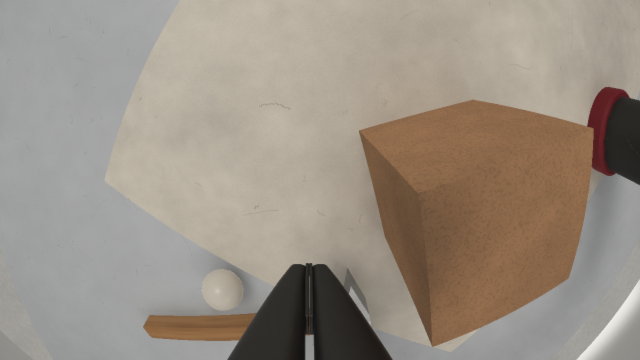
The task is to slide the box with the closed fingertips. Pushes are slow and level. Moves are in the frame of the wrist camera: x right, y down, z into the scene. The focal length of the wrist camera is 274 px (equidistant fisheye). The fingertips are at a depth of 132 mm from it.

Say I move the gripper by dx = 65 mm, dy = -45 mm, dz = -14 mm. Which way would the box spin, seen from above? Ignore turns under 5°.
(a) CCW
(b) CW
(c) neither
b

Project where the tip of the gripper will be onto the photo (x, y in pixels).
(448, 183)

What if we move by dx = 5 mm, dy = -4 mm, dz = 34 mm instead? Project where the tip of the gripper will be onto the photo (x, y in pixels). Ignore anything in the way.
(318, 248)

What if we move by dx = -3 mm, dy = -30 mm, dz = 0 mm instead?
(302, 214)

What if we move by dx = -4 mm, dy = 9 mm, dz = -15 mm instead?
(298, 300)

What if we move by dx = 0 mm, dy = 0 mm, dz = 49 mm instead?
(311, 248)

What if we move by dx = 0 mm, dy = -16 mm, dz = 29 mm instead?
(310, 230)

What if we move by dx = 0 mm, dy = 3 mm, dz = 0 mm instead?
(309, 277)

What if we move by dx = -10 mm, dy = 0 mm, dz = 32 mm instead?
(294, 255)
